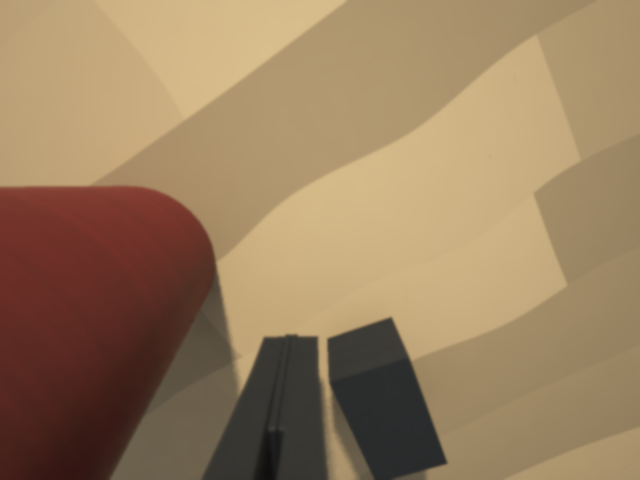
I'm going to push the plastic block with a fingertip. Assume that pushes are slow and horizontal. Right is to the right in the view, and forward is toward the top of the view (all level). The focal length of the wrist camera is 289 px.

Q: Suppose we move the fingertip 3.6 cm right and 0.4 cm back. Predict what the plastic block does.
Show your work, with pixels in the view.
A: The push goes from [292, 355] to [393, 365].
In the view, it goes mostly right.
The center of mass is at [384, 397]. Projected to the push's height, it's at [386, 407].
The push's line passes above the center of mass.
Pushing right, above the center of mass, turns it clockwise.
Answer: It slides, and turns clockwise by about 50° (seen from above).
